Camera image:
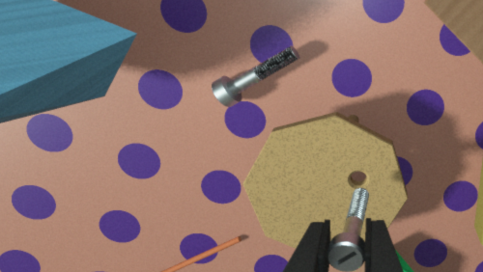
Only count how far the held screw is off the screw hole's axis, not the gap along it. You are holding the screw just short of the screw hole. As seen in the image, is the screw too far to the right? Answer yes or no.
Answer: Yes

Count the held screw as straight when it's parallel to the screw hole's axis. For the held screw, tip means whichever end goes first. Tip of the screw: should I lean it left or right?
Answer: Left.

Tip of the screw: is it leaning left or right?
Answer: Right.

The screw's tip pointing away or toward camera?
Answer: toward
